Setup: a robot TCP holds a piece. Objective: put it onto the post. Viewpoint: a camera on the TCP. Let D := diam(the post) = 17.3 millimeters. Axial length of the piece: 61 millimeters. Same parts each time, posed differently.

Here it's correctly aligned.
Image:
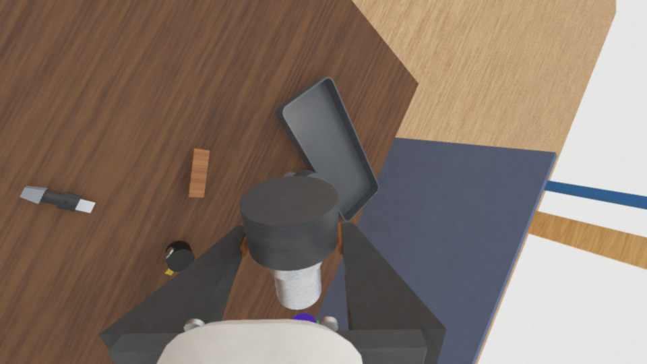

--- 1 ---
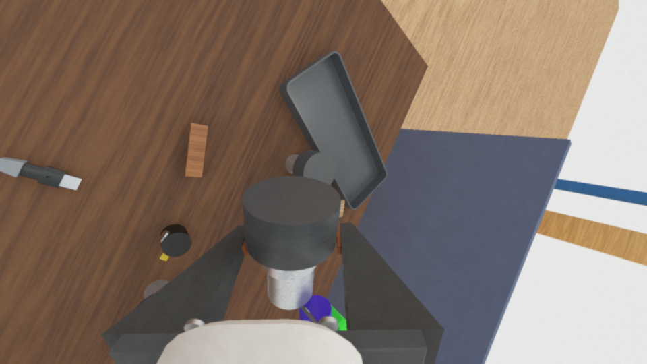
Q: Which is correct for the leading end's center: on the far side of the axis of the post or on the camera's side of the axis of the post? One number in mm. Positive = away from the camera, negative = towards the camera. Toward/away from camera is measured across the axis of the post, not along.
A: 12.2

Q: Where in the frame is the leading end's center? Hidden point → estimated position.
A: [290, 290]

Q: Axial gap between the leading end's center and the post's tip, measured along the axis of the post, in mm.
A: 2.3 mm
